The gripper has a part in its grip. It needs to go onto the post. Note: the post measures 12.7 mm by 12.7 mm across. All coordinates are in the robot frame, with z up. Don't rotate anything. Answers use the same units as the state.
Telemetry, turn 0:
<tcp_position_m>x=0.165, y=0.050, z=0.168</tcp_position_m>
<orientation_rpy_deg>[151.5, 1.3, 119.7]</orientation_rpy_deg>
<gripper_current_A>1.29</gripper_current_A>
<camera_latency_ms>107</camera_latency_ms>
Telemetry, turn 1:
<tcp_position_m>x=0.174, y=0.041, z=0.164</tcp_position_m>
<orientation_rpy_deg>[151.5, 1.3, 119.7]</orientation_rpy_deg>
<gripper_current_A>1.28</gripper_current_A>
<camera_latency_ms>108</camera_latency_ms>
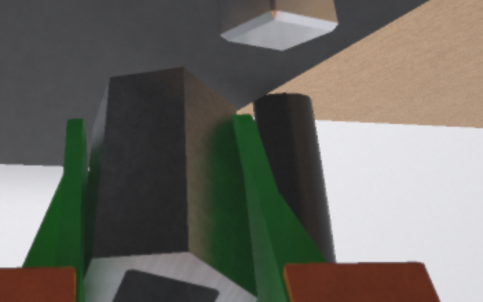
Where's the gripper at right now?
x=0.174, y=0.041, z=0.164

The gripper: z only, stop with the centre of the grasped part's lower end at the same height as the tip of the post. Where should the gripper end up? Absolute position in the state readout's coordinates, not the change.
x=0.174, y=0.041, z=0.158

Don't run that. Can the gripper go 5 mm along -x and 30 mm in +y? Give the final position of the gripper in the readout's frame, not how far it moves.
x=0.169, y=0.071, z=0.164
